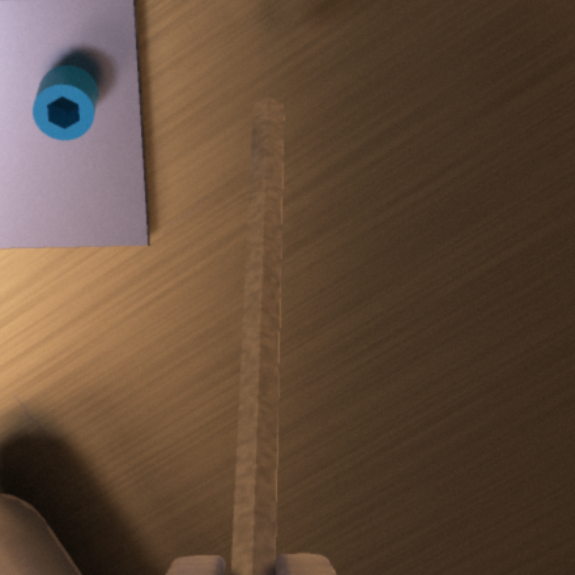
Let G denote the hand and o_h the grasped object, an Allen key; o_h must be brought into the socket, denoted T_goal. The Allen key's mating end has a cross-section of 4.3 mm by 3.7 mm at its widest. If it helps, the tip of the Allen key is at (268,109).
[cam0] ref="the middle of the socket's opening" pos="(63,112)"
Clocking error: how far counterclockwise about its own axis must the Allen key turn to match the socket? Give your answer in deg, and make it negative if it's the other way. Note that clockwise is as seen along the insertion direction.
0
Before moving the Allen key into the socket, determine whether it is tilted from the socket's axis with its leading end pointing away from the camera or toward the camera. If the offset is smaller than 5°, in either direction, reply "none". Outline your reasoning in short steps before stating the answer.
If it were straight, the Allen key would be seen about 25° from end-on
It's seen about 36° from end-on
Its rear end leans 36 - 25 = 11° away from the camera, so its leading end points toward the camera
Answer: Toward
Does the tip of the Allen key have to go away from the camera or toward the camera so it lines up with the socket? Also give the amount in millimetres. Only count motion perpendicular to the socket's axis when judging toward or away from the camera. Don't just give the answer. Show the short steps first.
Leading end at (268,109), socket at (63,112)
Gap along the axis ≈ 6.5 mm
Pushed straight in, it lands at (267,88)
Its miss has a component of 46.2 px toward the camera
Scale that way ≈ 7.11 px/mm
Offset = 46.2 / 7.11 = 6.5 mm
Answer: Away, 6.5 mm
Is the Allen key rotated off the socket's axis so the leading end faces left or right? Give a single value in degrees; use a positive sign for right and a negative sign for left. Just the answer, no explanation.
+1
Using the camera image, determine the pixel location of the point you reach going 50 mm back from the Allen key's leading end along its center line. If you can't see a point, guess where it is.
(258,414)
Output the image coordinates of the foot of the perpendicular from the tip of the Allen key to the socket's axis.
(57,135)
